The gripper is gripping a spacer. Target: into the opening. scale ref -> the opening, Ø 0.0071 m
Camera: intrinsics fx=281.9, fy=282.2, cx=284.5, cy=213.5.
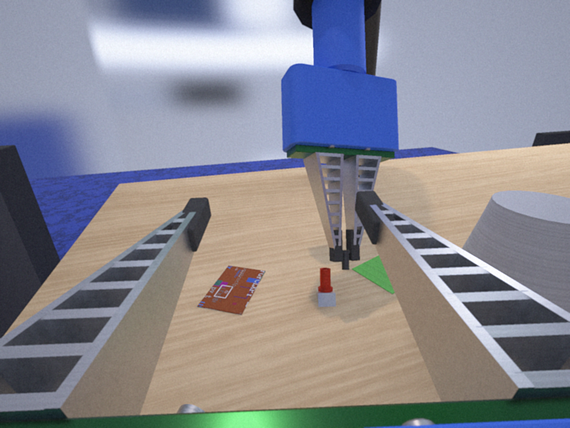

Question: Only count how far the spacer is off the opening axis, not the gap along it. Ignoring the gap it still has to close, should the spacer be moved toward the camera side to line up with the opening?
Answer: No

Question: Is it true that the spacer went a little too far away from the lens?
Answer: No

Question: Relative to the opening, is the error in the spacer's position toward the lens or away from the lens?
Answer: Toward the lens

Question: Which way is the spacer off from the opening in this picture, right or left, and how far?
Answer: Right, 19 mm

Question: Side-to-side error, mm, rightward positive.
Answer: 19 mm

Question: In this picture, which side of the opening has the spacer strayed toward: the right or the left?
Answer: It has strayed toward the right.
